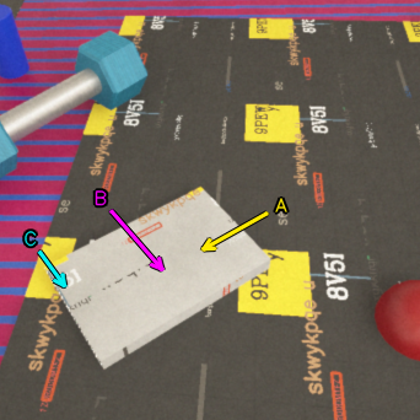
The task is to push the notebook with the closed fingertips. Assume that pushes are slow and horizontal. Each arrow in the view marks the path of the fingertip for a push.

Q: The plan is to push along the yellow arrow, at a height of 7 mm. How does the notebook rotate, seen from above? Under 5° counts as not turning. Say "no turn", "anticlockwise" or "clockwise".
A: no turn
